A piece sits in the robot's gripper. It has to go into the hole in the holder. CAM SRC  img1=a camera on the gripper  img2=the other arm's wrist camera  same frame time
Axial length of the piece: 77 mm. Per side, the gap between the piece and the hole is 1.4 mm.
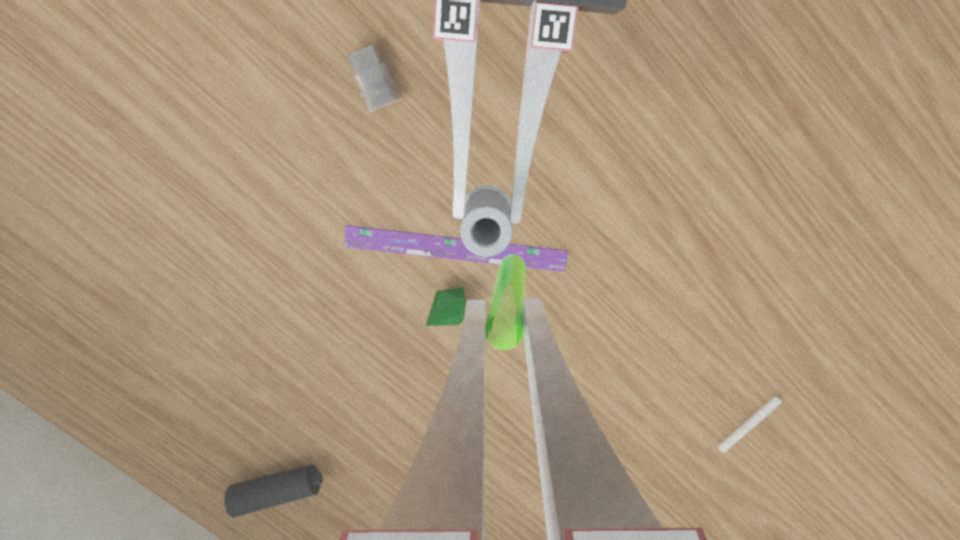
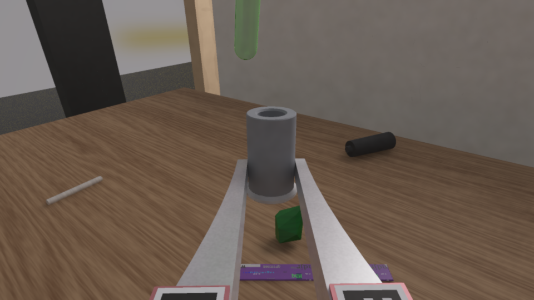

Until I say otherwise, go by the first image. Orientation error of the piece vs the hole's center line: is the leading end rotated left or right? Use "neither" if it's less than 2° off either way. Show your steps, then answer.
Leading end at (513, 264)
50 mm back along its center line: (507, 300)
If it were straight, that would be at (520, 321)
The difference has a component of 11.6 px left
At about 3.42 px/mm, that's 11.6 / 3.42 = 3.4 mm
Its tail end leans asin(3.4 / 50) = 4° that way, so its leading end points right
Answer: Right

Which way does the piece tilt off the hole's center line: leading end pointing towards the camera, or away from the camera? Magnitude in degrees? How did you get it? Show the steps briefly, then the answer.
If it were straight, the piece would be seen about 20° from end-on
It's seen about 12° from end-on
Its tail end leans 20 - 12 = 8° towards the camera, so its leading end points away from the camera
Answer: 8° away

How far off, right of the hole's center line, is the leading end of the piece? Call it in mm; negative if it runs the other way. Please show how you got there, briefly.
Leading end at (513, 264), hole at (486, 232)
Gap along the axis ≈ 21.5 mm
Pushed straight in, it lands at (510, 247)
Its miss has a component of 23.3 px right
Scale that way ≈ 2.39 px/mm
Offset = 23.3 / 2.39 = 9.7 mm
Answer: +9.7

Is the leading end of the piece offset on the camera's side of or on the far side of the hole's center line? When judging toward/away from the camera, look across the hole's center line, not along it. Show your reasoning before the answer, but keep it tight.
The first image: leading end at (513, 264), hole at (486, 232)
The second image: leading end at (245, 59), hole at (271, 112)
Let g be the gap along the axis, d the offset away from the first image's camera, and s the offset to the right in the first image
s ≈ 9.8 mm
In the first image it looks 12.3 mm out along the axis: 0.28 g + 0.96 d - 0.08 s = 12.3
In the second image it looks 22.1 mm out along the axis: 0.96 g + 0.27 d - 0.05 s = 22.1
Solving: g = 21.5 mm, d = 7.4 mm
Answer: Far side
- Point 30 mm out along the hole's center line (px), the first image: (486, 255)
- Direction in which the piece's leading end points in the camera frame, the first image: [0.09, -0.22, 0.97]
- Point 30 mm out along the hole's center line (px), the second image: (271, 38)
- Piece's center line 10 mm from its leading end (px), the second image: (246, 34)
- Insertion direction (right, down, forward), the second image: [0.01, 0.92, 0.39]
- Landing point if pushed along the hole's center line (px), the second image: (246, 109)

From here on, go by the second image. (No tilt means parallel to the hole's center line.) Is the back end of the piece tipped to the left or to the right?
right

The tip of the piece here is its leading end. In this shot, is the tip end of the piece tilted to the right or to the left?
It's tilted to the left.
